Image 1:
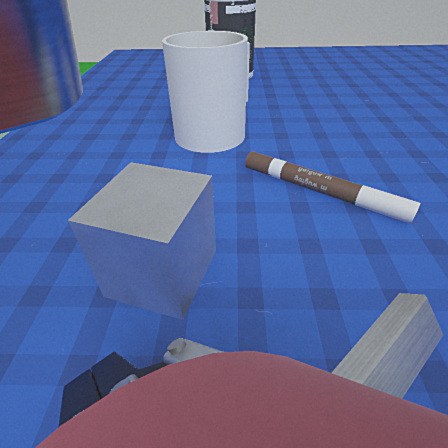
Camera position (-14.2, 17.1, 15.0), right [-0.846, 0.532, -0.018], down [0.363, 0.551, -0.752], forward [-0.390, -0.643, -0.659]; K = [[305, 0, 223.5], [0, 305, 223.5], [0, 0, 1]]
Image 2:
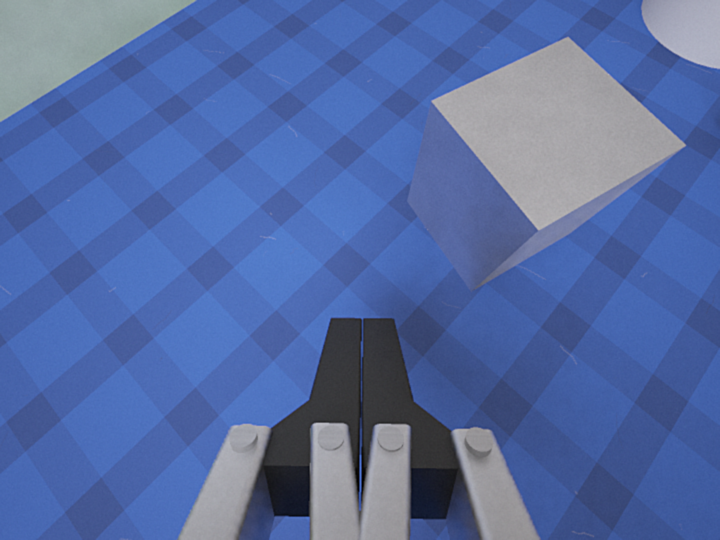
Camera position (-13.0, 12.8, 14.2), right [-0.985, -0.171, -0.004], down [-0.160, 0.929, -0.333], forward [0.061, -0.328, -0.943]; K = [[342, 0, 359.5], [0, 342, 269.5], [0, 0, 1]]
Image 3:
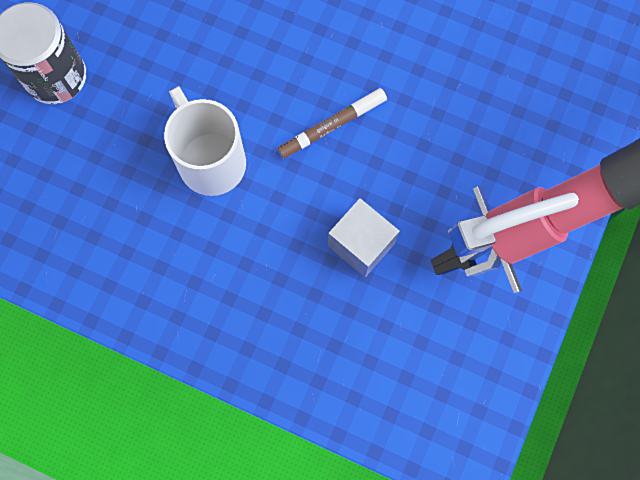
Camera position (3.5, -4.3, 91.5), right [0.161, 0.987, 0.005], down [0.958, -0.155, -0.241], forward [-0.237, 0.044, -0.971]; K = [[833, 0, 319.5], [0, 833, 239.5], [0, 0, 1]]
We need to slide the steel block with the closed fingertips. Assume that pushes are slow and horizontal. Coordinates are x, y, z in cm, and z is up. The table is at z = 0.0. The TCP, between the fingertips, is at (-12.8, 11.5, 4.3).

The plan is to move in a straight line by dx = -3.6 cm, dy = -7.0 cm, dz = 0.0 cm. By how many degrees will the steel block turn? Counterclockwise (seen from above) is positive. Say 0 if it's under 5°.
-13

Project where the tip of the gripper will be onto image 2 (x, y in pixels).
(498, 155)

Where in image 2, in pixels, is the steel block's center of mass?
(513, 179)
